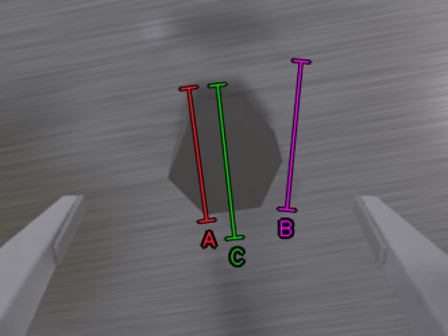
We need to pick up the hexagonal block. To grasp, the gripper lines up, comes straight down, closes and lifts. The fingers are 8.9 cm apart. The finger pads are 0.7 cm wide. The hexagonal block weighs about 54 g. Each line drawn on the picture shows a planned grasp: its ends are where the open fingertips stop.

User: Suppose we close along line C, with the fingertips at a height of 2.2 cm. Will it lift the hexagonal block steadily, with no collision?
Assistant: Yes
